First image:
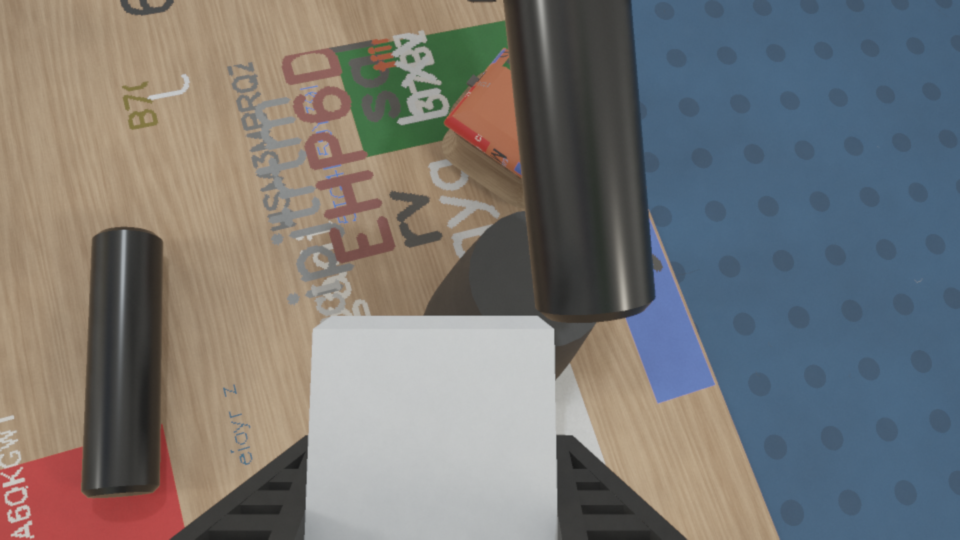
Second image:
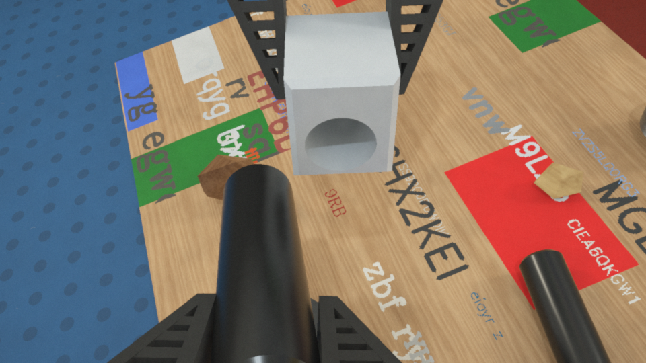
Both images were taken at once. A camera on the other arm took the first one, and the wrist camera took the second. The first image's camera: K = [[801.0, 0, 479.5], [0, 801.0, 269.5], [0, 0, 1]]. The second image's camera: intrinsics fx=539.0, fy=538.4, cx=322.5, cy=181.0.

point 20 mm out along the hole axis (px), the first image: (446, 223)
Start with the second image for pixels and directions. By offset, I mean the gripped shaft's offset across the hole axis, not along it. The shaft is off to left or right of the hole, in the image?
Left
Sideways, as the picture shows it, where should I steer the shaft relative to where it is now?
Further right
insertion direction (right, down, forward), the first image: [0.00, 0.98, -0.19]
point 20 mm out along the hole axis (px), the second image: (343, 190)
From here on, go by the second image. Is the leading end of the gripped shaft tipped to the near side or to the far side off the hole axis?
far side
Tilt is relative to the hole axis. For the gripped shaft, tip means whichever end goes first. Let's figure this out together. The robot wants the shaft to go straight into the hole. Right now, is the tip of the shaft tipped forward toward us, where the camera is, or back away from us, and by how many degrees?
Back away from us, 20 degrees.
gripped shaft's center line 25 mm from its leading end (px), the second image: (259, 231)
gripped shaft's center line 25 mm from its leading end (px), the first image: (583, 183)
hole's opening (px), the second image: (340, 145)
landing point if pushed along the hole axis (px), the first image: (596, 342)
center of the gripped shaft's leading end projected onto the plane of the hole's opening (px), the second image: (259, 179)
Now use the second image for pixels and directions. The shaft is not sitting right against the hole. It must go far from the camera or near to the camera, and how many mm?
Near to the camera, by 17 mm.
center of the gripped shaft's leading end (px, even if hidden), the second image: (258, 192)
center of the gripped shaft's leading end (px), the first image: (595, 311)
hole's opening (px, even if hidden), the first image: (445, 333)
